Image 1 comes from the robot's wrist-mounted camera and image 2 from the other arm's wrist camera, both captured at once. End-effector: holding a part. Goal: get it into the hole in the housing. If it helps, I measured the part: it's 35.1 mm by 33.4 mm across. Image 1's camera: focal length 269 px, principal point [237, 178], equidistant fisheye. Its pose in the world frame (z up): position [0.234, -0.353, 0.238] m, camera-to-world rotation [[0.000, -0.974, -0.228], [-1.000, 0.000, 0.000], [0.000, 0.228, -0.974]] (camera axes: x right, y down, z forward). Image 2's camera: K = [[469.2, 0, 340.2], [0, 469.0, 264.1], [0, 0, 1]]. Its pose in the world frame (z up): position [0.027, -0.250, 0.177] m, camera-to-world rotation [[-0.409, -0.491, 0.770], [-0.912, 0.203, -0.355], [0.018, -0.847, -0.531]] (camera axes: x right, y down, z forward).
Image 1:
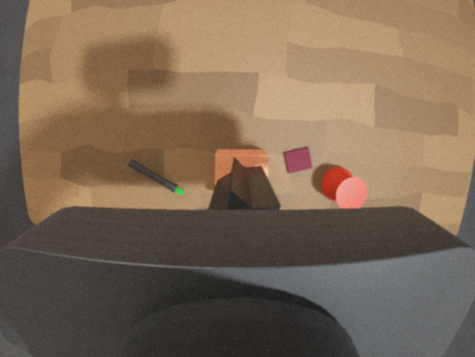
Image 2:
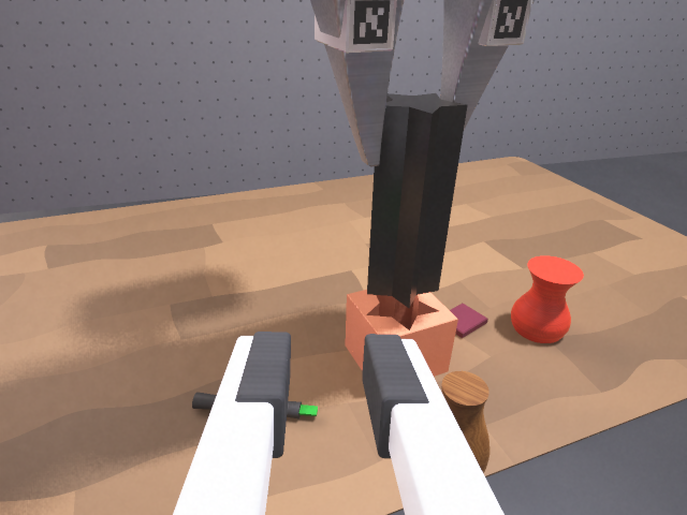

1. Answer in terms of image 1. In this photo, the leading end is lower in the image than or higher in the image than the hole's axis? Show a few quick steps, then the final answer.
Leading end at [241, 181], hole at [241, 180]
Gap along the axis ≈ 10.9 mm
Pushed straight in, it lands at [241, 177]
Its miss has a component of 2.4 px up in the image
Scale that way ≈ 1.26 px/mm
Offset = 2.4 / 1.26 = 1.9 mm
Final answer: higher

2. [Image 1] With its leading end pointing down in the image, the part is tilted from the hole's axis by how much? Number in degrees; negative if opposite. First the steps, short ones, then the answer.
Leading end at [241, 181]
50 mm back along its center line: [243, 202]
If it were straight, that would be at [243, 202]
The difference has a component of 0.1 px up in the image
At about 1.71 px/mm, that's 0.1 / 1.71 = 0.1 mm
Its rear end leans asin(0.1 / 50) = 0° that way
Final answer: 0

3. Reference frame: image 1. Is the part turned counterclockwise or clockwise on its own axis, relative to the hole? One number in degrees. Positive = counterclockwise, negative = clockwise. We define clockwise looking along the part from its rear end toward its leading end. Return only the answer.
0

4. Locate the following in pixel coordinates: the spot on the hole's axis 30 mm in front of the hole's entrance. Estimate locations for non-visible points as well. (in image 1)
[242, 190]

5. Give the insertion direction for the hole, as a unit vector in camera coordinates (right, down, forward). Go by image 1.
[0.00, -0.23, 0.97]

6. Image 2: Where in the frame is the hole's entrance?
[400, 305]

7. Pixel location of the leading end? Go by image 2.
[400, 285]

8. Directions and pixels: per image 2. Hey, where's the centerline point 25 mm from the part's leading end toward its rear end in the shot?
[405, 241]

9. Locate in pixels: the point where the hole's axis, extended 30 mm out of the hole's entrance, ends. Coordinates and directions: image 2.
[406, 254]

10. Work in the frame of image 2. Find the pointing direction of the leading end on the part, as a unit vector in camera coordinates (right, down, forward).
[-0.02, 0.85, 0.53]

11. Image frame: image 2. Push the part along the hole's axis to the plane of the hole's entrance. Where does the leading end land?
[398, 303]
